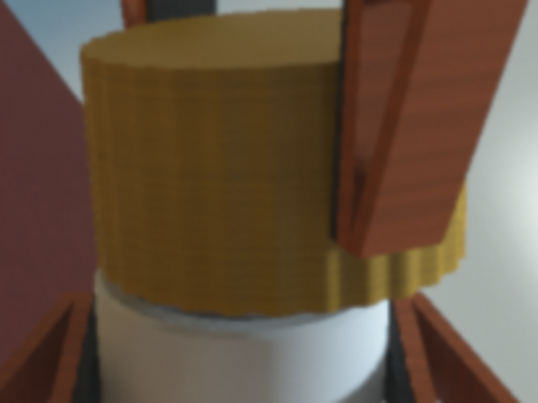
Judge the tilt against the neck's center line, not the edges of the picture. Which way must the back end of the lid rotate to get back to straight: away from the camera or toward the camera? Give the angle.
Toward the camera, 4°
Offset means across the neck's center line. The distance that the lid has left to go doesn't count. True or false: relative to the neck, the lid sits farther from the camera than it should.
False
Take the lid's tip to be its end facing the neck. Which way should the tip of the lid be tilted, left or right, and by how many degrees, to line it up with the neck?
Left, 2 degrees
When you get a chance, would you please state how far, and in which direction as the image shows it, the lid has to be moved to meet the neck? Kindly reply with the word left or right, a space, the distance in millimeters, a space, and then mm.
left 4 mm
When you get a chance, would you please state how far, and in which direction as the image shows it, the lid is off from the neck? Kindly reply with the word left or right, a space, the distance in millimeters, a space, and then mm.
right 4 mm
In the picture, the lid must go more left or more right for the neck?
More left
